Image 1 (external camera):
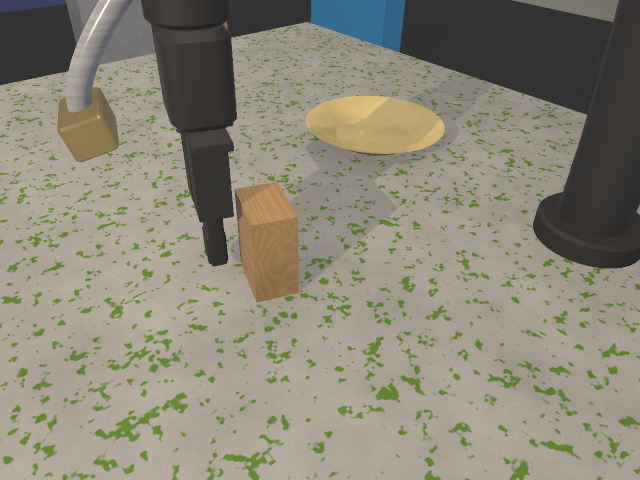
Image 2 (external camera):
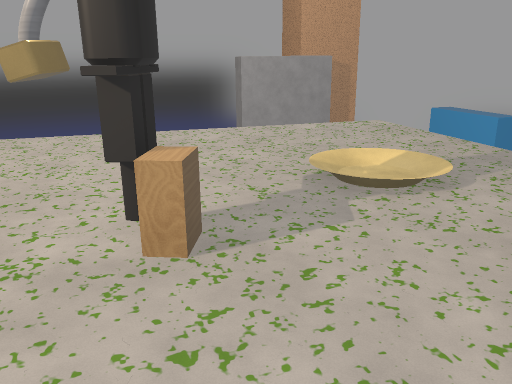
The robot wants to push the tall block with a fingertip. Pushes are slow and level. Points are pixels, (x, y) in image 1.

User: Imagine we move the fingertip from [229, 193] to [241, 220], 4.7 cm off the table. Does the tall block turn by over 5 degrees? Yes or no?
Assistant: Yes
